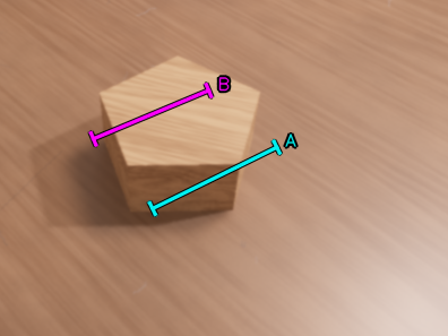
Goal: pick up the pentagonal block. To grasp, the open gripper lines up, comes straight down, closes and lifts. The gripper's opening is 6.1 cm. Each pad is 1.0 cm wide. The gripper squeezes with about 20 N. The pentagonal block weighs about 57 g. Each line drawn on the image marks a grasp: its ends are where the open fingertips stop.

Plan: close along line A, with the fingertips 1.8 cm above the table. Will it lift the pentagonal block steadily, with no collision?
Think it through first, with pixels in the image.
Open fingertips: [152, 208] and [276, 147]
Way in: clear.
The fingers overlap it by 1.2 cm from their tips.
They meet a corner or a slope.
That's too steep for friction to hold.
Answer: No.
